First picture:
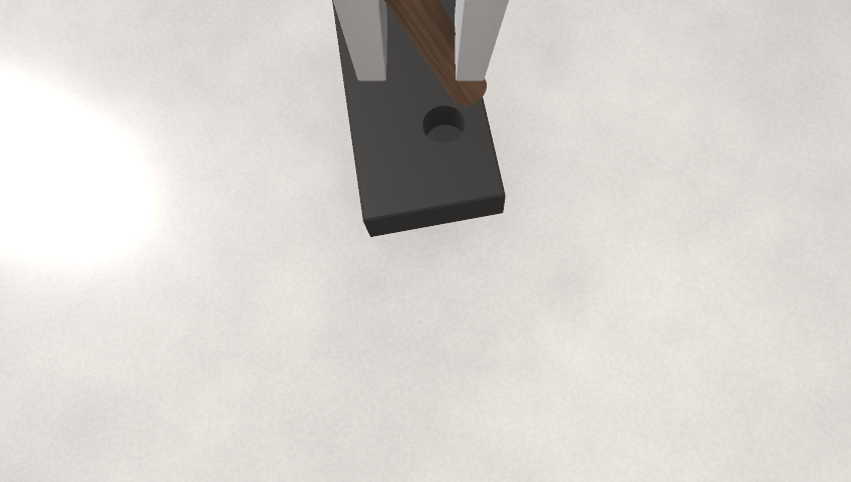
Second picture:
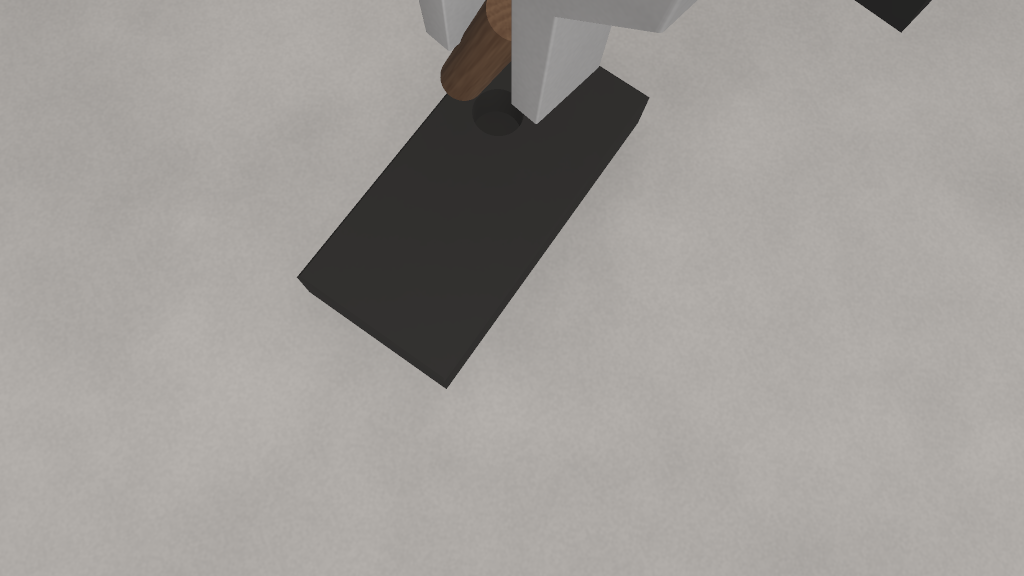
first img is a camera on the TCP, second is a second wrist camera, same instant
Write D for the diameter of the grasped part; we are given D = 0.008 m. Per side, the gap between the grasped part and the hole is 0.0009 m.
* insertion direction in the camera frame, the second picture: [-0.05, 0.26, 0.97]
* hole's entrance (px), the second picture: (498, 112)
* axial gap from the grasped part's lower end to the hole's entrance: 9 mm
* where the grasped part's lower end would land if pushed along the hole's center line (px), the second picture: (463, 102)
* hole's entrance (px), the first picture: (443, 124)

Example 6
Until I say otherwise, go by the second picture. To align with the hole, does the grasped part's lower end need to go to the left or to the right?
right
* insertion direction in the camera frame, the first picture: [0.08, 0.32, 0.94]

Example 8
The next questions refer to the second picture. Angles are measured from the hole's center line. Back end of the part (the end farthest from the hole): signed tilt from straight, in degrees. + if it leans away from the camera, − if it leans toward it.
-16°

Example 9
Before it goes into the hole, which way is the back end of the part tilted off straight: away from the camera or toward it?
The back end is tilted 16° toward the camera.
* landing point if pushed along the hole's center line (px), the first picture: (469, 110)

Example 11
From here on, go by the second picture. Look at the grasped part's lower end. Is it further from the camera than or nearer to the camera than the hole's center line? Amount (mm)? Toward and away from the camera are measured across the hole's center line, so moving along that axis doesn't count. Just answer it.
2 mm further
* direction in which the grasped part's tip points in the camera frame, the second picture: [-0.27, -0.02, 0.96]
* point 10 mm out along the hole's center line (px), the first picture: (441, 100)
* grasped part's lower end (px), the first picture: (469, 89)
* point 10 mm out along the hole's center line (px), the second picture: (499, 84)
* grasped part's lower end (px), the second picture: (462, 77)

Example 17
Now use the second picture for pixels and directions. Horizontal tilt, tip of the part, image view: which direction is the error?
Left

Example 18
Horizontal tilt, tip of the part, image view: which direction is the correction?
Right
